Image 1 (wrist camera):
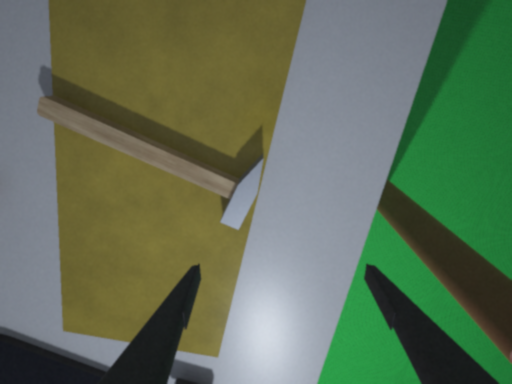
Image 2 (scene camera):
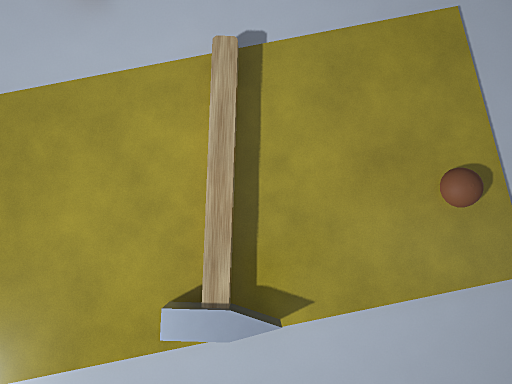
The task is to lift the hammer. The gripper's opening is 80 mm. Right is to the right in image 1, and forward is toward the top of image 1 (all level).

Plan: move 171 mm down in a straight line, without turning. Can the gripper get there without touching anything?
Yes.
